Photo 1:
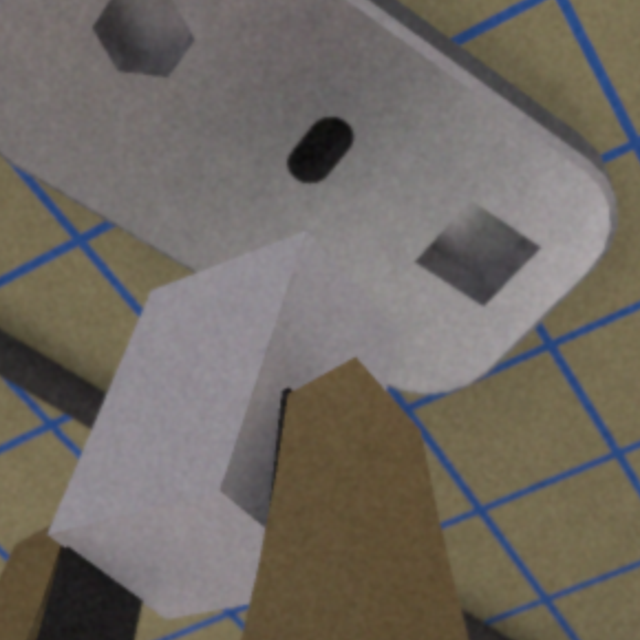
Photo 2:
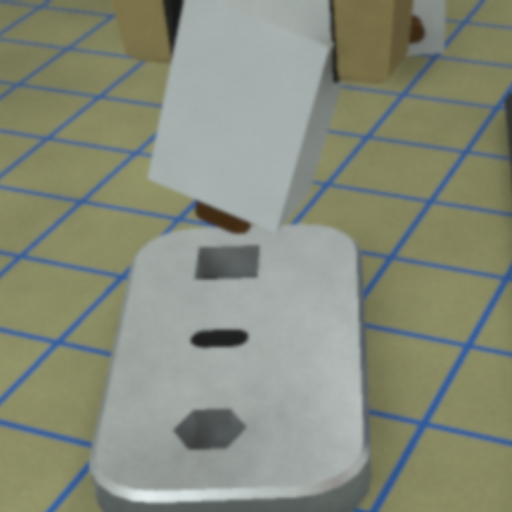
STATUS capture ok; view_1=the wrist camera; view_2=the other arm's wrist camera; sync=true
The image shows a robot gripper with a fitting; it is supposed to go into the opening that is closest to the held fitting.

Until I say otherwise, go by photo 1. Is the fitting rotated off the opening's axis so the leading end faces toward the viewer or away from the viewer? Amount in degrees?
16 degrees toward

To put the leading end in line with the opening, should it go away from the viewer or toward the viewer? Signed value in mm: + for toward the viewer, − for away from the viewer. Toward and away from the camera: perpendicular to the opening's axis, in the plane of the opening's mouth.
1.9

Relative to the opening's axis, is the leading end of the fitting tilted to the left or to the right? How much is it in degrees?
9 degrees right

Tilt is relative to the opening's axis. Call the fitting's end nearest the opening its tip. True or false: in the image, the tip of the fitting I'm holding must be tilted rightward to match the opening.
False

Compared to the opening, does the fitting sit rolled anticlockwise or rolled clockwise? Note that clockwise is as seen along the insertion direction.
clockwise

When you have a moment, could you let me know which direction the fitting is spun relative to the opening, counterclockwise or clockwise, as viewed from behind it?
Clockwise
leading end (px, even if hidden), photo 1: [289, 265]
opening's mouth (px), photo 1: [320, 150]
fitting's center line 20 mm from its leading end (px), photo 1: [235, 426]
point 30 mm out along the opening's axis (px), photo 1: [304, 300]
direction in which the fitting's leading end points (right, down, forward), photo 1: [0.18, -0.75, 0.64]
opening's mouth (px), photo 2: [219, 338]
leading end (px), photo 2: [221, 221]
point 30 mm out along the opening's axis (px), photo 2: [198, 167]
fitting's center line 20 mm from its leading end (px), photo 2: [253, 98]
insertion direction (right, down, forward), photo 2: [0.04, 0.76, 0.65]
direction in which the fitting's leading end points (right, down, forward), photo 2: [-0.27, 0.73, 0.62]
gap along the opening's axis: 21.4 mm
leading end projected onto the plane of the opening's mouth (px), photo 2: [235, 340]
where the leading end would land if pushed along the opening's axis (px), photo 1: [302, 163]
